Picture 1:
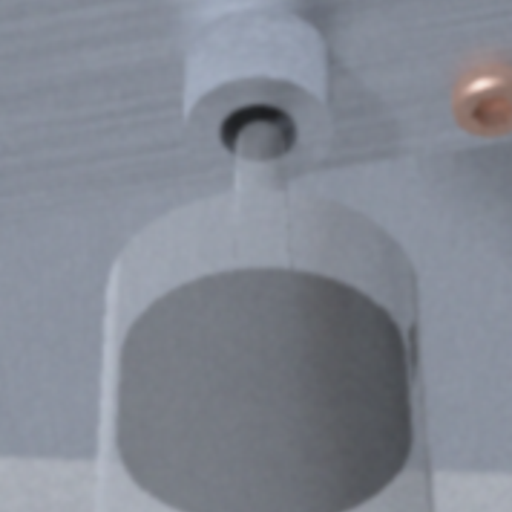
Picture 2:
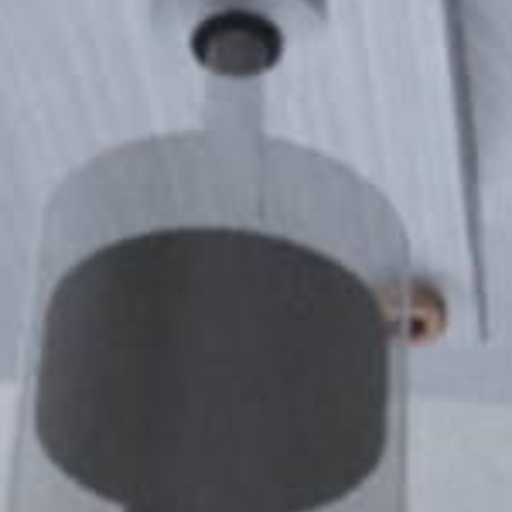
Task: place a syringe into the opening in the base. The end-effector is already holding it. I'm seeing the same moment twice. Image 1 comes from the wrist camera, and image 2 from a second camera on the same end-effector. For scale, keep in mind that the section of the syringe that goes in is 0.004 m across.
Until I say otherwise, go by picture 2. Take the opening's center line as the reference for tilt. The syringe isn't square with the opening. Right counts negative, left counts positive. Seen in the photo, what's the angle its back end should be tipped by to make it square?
-2°
